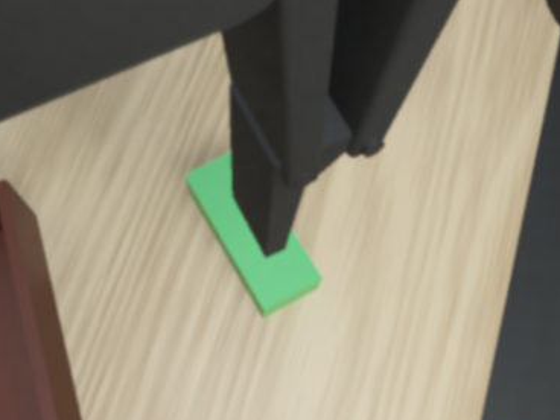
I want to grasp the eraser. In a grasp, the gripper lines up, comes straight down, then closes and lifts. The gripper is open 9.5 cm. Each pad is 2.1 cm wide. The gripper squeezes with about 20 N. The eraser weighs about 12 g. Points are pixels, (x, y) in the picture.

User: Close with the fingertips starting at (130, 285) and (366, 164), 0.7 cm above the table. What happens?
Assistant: It's held firmly, and lifts cleanly.
